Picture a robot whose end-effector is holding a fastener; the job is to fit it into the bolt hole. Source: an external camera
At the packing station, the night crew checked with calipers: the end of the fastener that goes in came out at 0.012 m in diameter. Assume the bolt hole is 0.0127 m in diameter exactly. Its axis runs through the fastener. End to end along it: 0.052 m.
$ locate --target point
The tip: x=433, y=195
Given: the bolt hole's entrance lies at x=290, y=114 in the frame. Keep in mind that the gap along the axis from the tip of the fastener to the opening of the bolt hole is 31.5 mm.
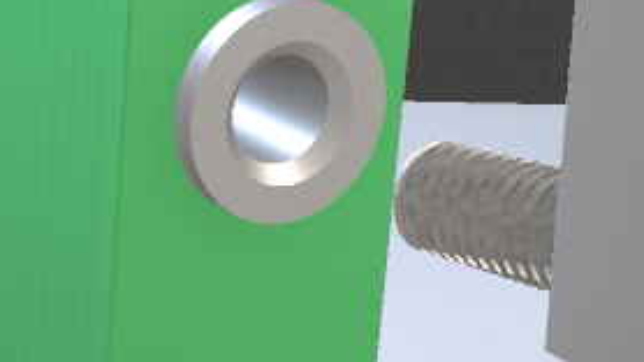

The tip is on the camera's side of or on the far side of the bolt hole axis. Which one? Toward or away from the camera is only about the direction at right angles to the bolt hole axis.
Camera's side

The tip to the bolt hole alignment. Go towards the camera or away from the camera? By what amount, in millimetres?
Away, 2.2 mm

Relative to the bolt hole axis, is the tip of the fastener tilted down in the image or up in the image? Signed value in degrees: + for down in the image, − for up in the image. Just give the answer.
7.5

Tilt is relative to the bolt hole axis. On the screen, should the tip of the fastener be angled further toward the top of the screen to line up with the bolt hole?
Yes

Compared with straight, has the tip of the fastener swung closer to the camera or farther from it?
closer

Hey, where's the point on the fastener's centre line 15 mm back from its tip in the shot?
x=539, y=225

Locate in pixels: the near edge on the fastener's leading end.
x=397, y=176

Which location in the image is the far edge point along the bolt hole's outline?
x=330, y=134

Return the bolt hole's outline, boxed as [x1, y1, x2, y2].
[241, 59, 337, 168]

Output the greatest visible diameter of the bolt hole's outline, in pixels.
114 px

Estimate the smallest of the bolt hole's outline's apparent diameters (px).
91 px

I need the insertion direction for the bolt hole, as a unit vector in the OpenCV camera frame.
[-0.49, -0.32, 0.81]

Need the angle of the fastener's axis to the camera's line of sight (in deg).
45.6 degrees

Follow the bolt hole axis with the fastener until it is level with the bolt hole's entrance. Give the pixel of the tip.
x=272, y=114

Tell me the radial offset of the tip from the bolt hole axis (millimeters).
2.4 mm
